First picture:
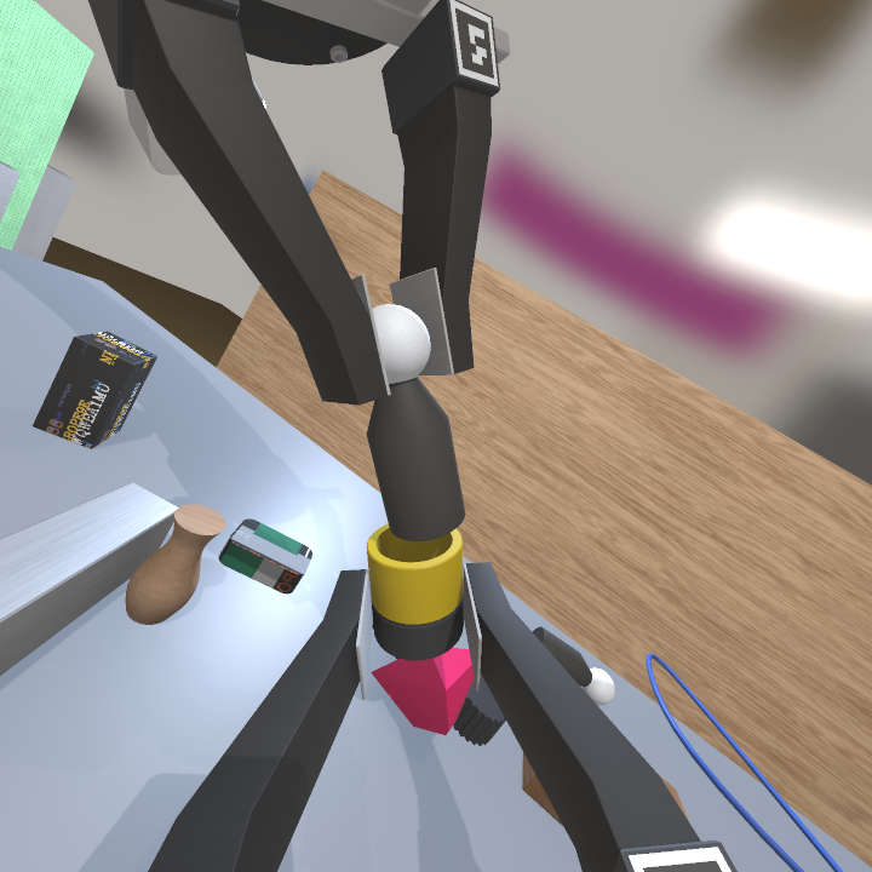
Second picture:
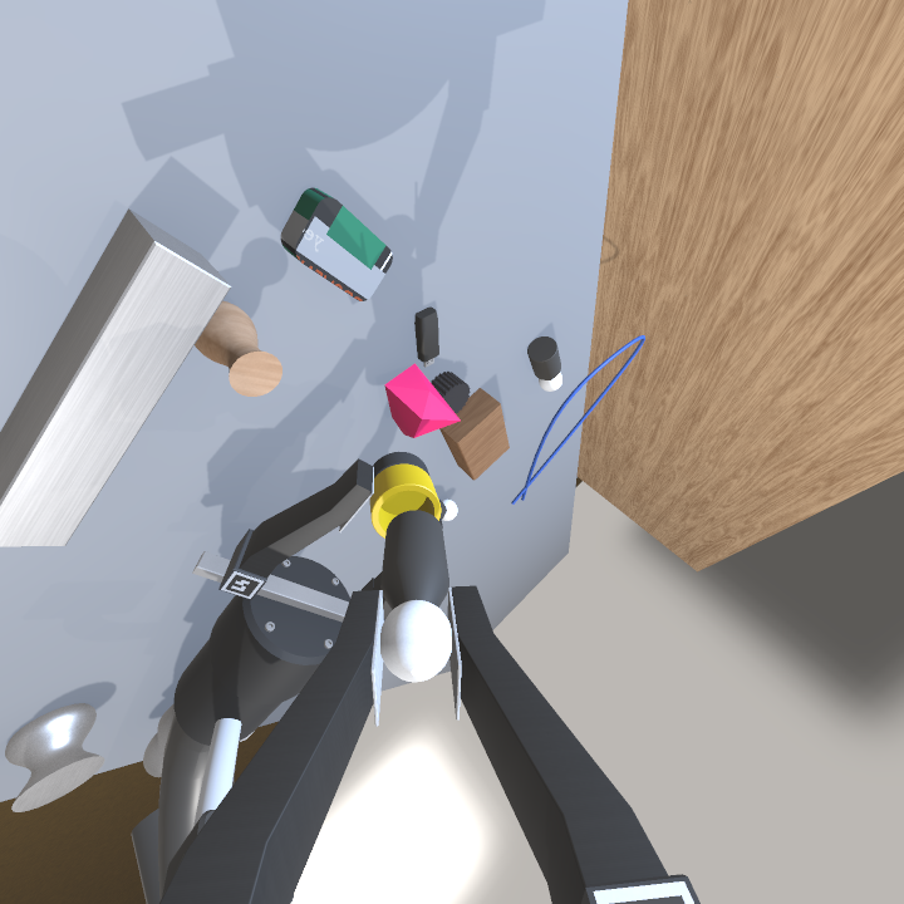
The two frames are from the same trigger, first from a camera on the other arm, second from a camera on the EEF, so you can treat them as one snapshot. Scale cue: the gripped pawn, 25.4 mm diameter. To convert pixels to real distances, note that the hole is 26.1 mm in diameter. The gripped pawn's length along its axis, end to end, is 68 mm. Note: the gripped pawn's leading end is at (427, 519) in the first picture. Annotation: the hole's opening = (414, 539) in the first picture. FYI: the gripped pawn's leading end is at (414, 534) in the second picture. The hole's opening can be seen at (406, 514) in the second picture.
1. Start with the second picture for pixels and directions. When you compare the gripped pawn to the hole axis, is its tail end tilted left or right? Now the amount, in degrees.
Left, 7°
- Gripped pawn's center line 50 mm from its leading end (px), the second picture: (416, 621)
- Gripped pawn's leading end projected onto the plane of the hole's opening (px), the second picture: (411, 522)
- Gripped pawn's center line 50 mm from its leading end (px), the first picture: (395, 369)
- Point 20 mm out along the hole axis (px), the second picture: (413, 542)
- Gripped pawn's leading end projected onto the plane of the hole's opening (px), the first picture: (428, 542)

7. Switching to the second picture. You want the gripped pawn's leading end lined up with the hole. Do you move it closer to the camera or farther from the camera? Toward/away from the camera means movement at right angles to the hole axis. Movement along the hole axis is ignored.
Closer

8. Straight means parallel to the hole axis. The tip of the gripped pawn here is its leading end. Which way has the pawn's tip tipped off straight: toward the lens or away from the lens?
Away from the lens, by 5°.
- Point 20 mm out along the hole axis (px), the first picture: (411, 485)
